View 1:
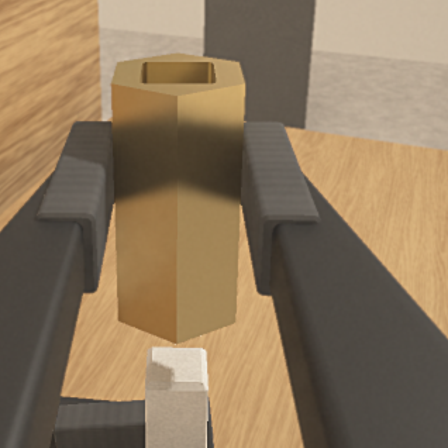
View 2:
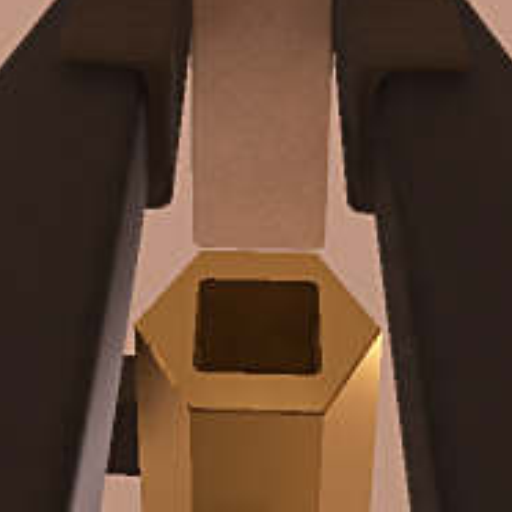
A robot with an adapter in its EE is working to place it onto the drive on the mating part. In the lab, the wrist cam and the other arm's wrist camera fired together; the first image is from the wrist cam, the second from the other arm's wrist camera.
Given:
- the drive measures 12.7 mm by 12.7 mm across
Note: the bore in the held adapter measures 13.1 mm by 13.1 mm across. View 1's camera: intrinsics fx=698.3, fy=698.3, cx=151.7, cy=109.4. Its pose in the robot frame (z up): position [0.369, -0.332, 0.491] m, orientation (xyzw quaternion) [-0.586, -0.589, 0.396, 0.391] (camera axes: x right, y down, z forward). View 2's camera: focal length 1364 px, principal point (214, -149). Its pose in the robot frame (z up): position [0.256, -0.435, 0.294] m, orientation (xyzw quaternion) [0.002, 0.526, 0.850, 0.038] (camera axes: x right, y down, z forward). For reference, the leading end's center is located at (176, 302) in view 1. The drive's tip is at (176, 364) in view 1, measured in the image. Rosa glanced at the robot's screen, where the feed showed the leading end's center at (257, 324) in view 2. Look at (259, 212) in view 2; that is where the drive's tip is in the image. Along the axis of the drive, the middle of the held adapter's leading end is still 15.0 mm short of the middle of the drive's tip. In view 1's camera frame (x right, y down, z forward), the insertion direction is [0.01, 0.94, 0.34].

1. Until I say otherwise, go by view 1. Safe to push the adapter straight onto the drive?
Yes. It's lined up and straight, so slide it straight on.
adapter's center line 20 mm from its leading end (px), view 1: (177, 214)
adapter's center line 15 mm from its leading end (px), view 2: (256, 427)
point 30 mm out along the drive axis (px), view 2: (256, 426)
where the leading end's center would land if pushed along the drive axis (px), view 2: (259, 212)
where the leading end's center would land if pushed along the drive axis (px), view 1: (176, 364)
